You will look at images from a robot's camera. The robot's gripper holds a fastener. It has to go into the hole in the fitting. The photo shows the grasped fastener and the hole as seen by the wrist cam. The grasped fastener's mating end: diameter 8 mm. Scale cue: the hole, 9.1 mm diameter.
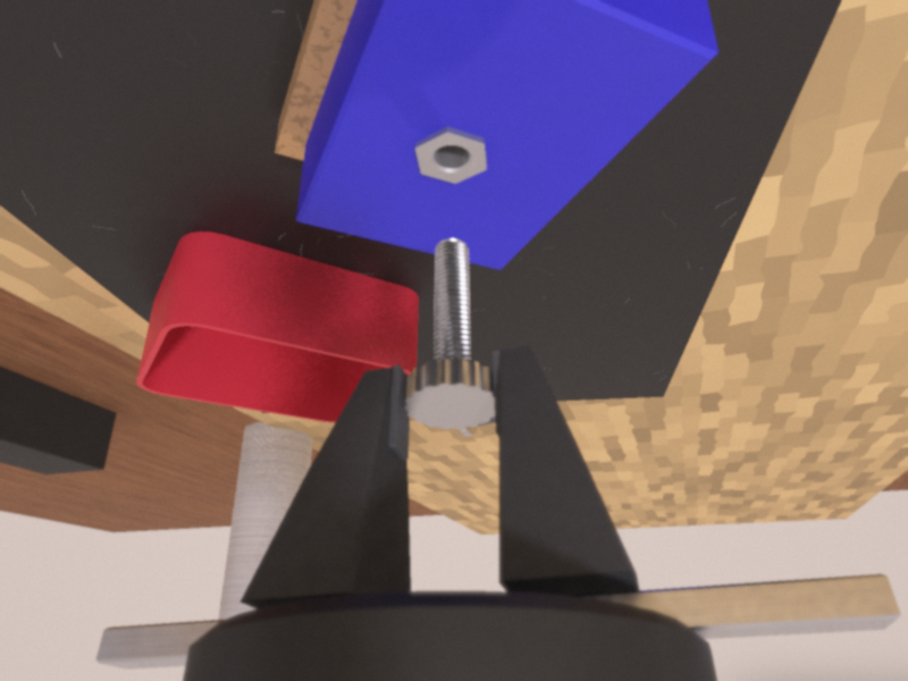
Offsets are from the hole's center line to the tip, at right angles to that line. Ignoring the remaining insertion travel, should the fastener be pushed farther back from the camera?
Yes.

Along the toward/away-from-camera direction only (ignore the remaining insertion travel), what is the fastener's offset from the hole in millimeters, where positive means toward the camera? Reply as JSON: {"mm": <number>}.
{"mm": 1.9}

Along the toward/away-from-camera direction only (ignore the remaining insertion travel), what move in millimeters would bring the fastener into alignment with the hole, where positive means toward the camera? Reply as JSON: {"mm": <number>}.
{"mm": -1.9}

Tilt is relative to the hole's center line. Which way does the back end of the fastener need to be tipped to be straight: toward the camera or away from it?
The back end needs to be tipped away from the camera.
